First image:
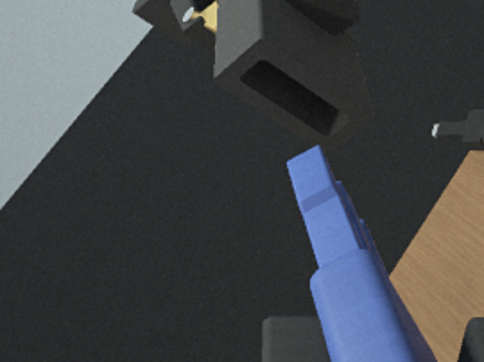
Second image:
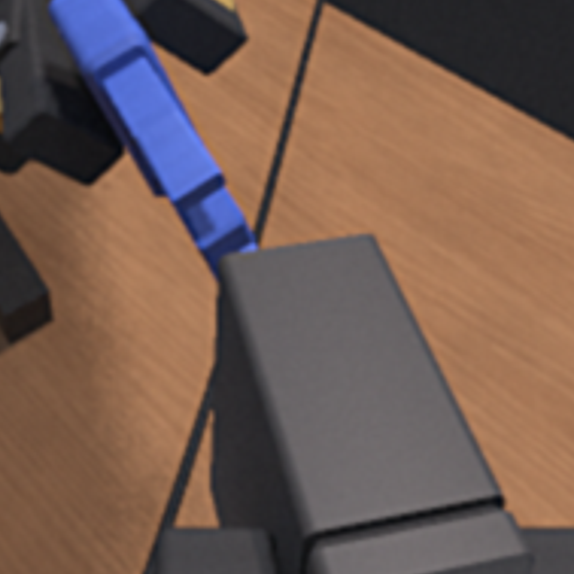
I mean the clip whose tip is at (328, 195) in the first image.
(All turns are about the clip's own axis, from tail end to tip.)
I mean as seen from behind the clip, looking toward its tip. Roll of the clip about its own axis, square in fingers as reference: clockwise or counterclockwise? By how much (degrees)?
counterclockwise, 26°
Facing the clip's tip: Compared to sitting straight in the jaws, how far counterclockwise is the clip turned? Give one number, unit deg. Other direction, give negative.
-26
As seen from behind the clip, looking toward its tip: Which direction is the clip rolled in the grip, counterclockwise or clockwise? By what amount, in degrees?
counterclockwise, 26°
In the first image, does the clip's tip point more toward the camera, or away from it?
away
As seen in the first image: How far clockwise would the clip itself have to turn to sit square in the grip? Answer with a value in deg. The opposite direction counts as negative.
+26
